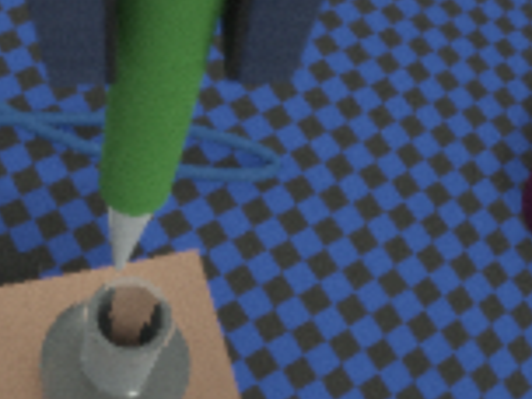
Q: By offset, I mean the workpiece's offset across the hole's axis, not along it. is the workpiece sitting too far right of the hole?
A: no
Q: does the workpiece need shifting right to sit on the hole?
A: yes
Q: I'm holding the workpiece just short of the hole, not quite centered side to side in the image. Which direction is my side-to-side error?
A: Leftward.
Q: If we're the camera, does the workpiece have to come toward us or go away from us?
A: toward us
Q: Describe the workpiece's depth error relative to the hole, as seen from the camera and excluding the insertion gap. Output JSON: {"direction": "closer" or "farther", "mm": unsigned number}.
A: {"direction": "farther", "mm": 4.5}
